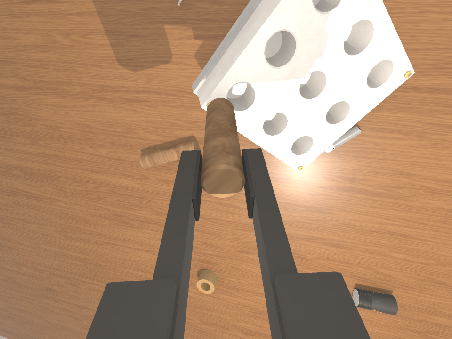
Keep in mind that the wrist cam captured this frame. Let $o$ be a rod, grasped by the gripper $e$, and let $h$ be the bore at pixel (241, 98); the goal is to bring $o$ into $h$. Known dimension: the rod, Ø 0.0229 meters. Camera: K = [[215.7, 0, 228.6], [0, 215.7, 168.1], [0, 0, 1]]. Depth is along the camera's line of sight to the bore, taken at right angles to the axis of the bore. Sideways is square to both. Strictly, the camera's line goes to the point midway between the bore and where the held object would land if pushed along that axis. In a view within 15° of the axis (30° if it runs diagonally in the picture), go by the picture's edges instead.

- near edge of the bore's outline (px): x=235, y=85
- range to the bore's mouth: 19.3 cm
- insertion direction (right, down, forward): [-0.20, -0.64, 0.74]
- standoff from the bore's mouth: 5 mm
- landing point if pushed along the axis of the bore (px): x=219, y=108
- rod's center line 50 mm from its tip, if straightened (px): x=233, y=143
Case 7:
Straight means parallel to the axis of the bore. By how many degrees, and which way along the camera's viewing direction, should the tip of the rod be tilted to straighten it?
6° toward the camera
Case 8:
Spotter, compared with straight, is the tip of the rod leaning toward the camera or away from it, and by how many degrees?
Away from the camera, 6°
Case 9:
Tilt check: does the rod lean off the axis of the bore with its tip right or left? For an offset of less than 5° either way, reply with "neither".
right
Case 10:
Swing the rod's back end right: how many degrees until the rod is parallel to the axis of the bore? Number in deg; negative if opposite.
7
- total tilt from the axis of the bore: 9°
